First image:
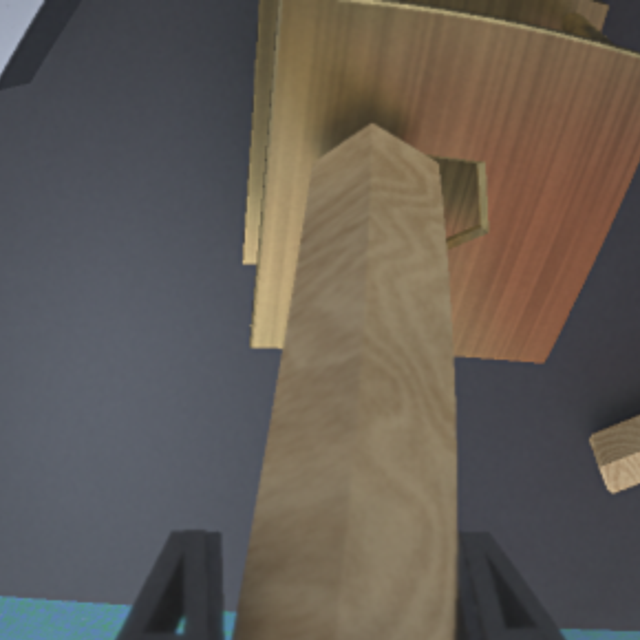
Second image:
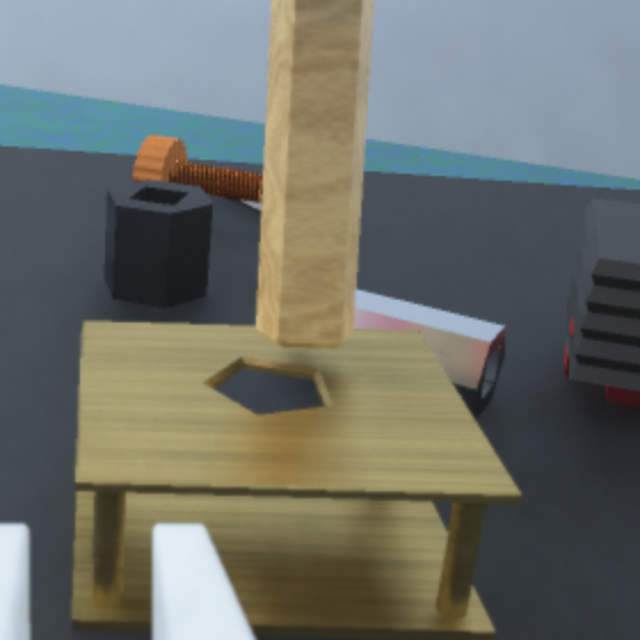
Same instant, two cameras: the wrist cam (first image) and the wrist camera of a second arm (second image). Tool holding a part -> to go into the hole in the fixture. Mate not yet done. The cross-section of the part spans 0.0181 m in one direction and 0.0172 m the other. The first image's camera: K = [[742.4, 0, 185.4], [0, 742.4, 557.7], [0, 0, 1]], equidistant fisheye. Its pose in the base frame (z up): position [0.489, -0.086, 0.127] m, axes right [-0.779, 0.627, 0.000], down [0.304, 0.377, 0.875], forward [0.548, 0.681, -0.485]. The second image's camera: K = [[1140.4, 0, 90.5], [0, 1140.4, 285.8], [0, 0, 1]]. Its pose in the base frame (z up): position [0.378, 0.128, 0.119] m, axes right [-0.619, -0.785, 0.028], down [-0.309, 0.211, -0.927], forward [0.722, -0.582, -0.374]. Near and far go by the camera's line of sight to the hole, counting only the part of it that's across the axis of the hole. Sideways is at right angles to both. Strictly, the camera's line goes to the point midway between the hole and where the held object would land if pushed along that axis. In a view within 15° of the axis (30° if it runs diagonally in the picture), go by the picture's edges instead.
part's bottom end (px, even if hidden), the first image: [376, 175]
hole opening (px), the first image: [428, 207]
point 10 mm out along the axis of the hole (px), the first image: [443, 244]
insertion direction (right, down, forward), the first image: [0.00, -0.87, 0.48]
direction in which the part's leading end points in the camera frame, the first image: [0.20, -0.86, 0.47]
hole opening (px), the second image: [270, 384]
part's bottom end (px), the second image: [305, 339]
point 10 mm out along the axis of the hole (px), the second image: [275, 333]
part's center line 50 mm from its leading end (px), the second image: [320, 65]
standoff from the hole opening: 4.2 mm
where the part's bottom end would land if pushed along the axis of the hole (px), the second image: [303, 360]
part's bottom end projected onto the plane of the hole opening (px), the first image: [371, 161]
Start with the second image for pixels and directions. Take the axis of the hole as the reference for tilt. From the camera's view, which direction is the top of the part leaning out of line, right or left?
Left
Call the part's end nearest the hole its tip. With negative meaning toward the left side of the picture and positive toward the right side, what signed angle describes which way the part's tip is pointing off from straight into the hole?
+3°
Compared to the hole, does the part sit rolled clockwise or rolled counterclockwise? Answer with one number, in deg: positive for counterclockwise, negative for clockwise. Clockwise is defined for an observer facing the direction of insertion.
-23
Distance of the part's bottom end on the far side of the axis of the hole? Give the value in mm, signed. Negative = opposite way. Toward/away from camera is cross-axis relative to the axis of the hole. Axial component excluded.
+11.9
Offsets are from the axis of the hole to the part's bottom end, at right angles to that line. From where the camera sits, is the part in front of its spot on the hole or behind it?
behind
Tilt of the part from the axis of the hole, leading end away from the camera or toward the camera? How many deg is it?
toward, 11°
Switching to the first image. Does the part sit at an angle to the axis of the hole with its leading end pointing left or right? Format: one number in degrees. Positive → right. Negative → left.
+10
